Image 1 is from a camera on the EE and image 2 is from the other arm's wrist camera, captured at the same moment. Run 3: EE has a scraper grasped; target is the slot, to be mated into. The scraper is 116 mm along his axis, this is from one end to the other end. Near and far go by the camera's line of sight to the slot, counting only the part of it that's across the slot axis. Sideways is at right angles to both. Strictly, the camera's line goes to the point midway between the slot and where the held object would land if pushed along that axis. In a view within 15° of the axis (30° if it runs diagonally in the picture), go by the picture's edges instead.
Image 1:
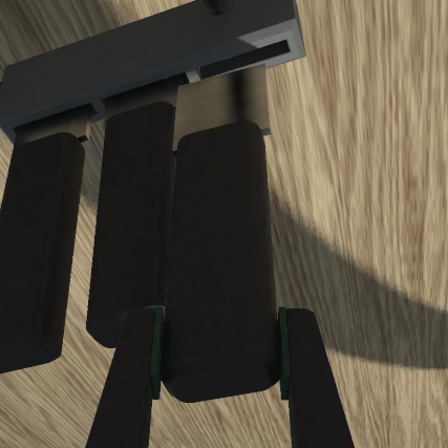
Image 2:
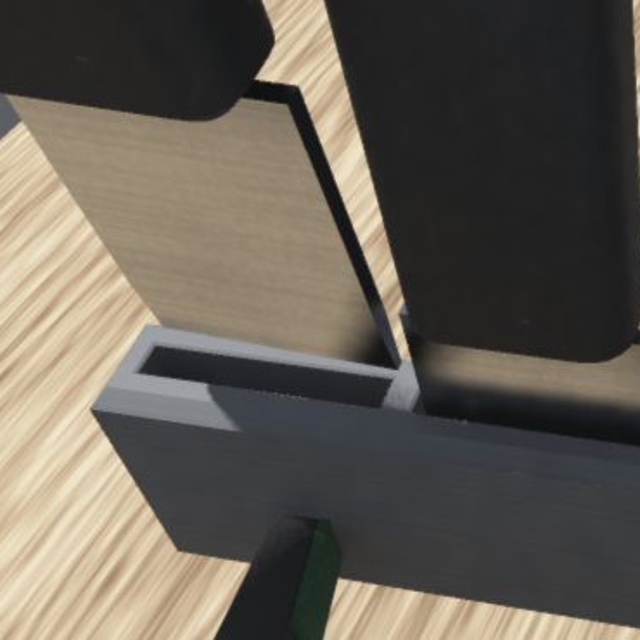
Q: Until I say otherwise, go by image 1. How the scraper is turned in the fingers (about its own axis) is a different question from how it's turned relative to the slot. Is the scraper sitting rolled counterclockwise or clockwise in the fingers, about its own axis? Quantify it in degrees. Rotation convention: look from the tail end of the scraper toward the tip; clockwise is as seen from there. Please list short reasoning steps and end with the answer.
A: Across its tip, its midline runs from [179, 87] to [265, 64]
Square in the fingers, that would run from [176, 76] to [266, 76]
So it's rolled about 16° counterclockwise
Answer: 16 degrees counterclockwise

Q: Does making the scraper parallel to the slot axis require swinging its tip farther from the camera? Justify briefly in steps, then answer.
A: If it were straight, the scraper would be seen about 36° from end-on
It's seen about 29° from end-on
Its tail end leans 36 - 29 = 7° closer to the camera, so its tip points farther from the camera
Answer: no

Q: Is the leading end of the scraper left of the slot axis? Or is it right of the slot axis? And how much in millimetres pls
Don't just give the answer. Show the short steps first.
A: Tip at [221, 76], slot at [242, 60]
Gap along the axis ≈ 9.1 mm
Pushed straight in, it lands at [220, 58]
Its miss has a component of 21.7 px left
Scale that way ≈ 3.19 px/mm
Offset = 21.7 / 3.19 = 6.8 mm
Answer: 6.8 mm left

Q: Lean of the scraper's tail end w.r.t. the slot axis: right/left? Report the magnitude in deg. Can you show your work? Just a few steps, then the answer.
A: Tip at [221, 76]
50 mm back along its center line: [221, 176]
If it were straight, that would be at [228, 192]
The difference has a component of 5.3 px left
At about 3.85 px/mm, that's 5.3 / 3.85 = 1.4 mm
Its tail end leans asin(1.4 / 50) = 2° that way, so its tip points right
Answer: 2 degrees left

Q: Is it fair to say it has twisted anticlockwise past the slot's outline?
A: No

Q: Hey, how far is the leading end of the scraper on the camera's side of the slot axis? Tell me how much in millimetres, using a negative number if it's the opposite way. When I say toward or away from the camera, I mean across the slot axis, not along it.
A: 1.5

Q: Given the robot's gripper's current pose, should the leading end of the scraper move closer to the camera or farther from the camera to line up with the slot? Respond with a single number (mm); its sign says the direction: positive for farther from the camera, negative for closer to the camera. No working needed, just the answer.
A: 1.5
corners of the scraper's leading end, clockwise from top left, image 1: [178, 86], [264, 63], [265, 66], [179, 89]
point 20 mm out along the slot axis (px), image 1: [246, 101]
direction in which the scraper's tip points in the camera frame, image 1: [0.00, -0.73, 0.68]
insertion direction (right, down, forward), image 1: [-0.03, -0.80, 0.59]
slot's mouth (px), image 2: [263, 374]
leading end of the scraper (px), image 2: [280, 344]
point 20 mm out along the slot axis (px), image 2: [205, 238]
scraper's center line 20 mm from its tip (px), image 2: [209, 208]
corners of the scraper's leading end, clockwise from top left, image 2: [167, 319], [402, 362], [398, 370], [163, 327]
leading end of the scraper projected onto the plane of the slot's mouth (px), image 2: [303, 402]

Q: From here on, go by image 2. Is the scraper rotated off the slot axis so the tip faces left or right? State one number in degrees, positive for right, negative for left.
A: 4

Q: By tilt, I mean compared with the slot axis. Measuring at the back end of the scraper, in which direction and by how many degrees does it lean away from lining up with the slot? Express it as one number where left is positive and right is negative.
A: +4°
